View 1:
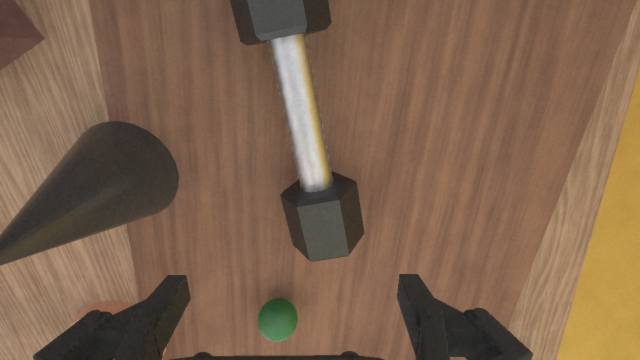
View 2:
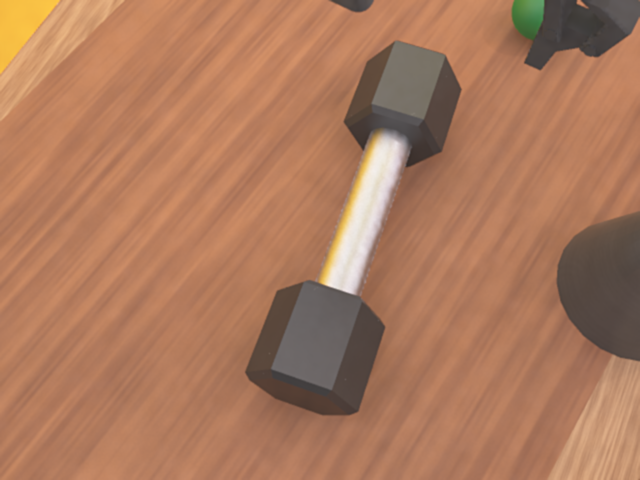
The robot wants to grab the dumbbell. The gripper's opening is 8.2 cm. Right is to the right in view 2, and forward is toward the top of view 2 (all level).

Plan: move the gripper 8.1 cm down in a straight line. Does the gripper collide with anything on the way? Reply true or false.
false
